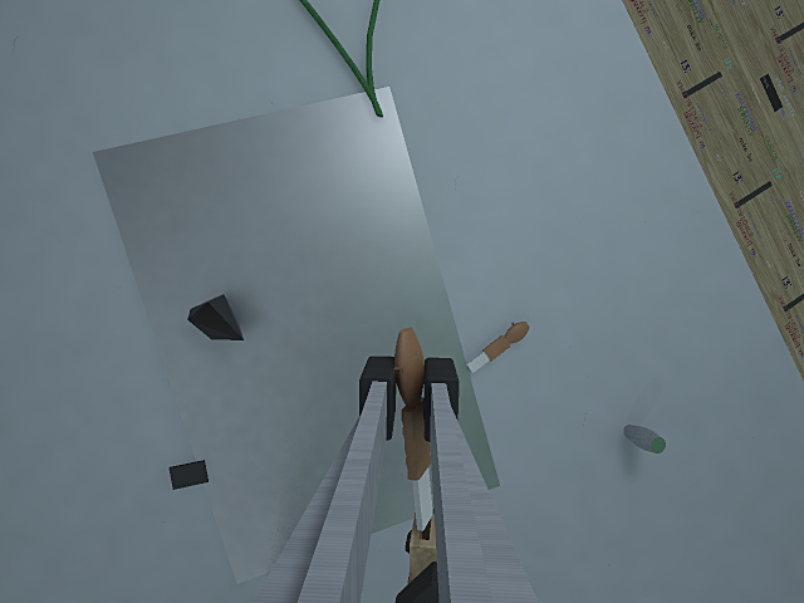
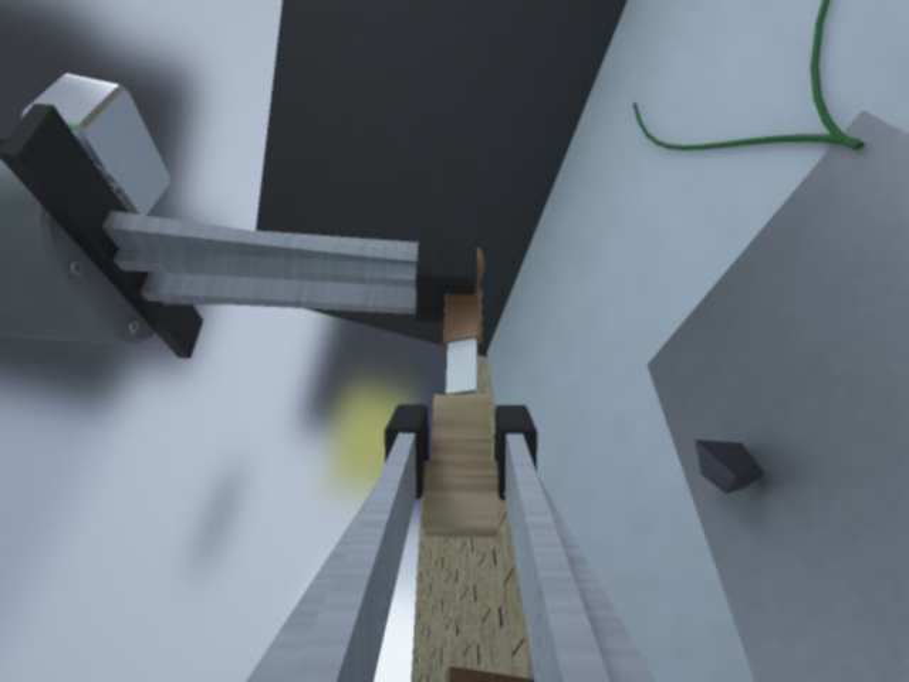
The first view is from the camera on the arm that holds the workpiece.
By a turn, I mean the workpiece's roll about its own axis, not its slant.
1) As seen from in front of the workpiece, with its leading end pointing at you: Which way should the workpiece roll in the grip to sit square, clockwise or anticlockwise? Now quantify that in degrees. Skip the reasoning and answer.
Clockwise, 23°
